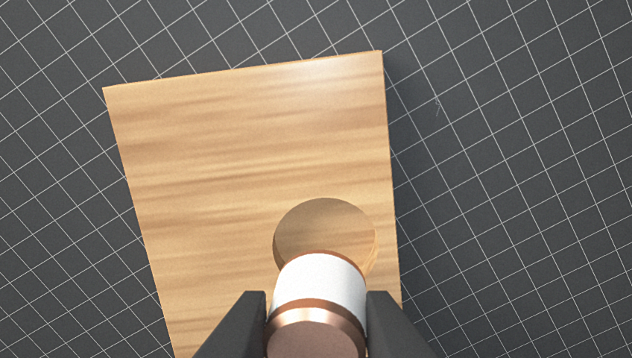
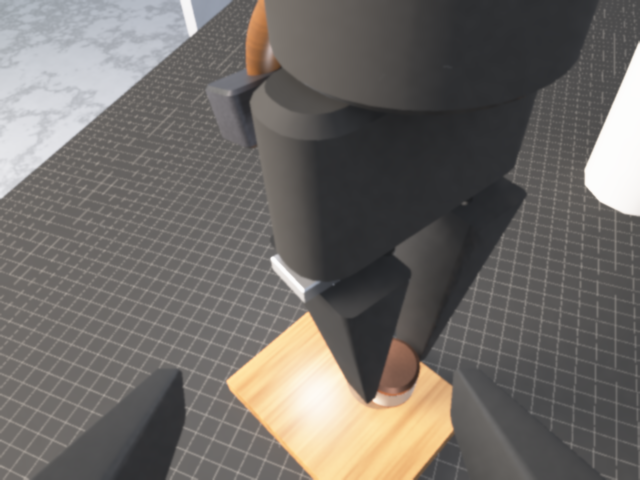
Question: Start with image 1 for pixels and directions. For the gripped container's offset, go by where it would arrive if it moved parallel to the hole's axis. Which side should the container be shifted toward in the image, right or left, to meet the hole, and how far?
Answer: Right, 1.3 mm
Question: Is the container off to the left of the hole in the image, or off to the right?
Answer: It's off to the left.
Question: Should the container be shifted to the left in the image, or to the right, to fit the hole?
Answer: It should be shifted to the right.
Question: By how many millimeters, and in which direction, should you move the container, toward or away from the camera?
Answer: 7.4 mm toward the camera
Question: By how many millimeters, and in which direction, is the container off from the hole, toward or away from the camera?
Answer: 7.4 mm away from the camera
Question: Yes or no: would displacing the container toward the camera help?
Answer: Yes
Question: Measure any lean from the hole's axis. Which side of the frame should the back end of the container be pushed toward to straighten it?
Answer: Right
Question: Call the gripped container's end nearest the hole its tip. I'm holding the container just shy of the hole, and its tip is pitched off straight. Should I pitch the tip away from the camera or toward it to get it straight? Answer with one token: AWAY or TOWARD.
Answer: AWAY
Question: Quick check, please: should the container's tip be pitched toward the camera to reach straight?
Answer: No
